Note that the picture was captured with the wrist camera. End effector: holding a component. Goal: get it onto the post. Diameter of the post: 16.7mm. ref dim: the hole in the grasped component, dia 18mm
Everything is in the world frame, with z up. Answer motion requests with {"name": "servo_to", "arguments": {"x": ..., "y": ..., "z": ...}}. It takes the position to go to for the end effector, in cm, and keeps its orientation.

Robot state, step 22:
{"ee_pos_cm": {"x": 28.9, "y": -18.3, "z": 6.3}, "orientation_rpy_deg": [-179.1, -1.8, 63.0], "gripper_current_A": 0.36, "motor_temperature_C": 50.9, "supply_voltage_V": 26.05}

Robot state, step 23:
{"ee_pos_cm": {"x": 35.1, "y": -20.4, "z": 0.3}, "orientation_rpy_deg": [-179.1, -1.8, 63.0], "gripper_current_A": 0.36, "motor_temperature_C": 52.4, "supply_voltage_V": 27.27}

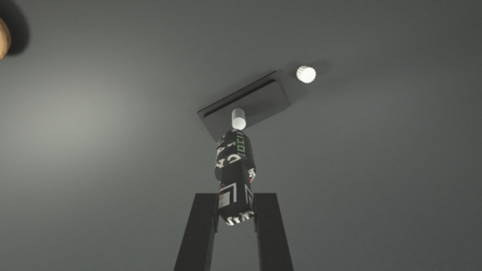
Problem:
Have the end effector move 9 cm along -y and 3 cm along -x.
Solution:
{"name": "servo_to", "arguments": {"x": 32.1, "y": -29.4, "z": 0.3}}
